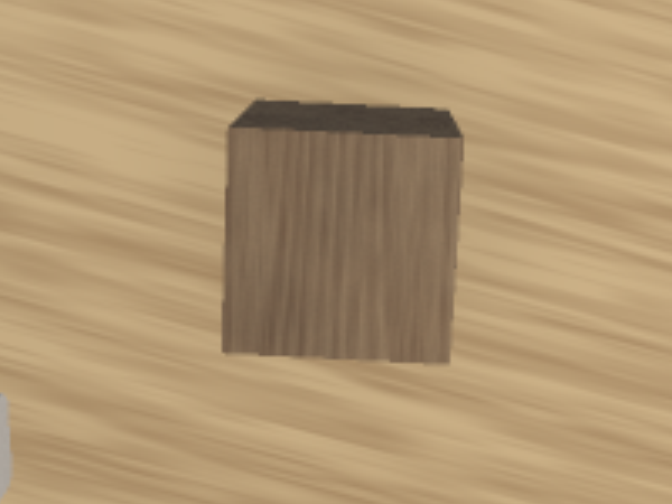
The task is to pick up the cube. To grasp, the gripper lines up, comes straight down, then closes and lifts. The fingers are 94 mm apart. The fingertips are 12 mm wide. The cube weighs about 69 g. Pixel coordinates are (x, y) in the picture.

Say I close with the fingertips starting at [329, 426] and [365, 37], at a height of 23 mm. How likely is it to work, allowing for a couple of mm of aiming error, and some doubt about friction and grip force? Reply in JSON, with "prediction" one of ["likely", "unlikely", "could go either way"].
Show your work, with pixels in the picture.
Way in: clear.
The fingers overlap it by 25 mm from their tips.
Width at the pads: 48 mm
Once gripped, the pads press on it head-on.
Weight: about 69 g
Center of mass: [344, 220], 1 mm horizontally from the middle of where it's gripped
The pads can hold that.
Answer: {"prediction": "likely"}
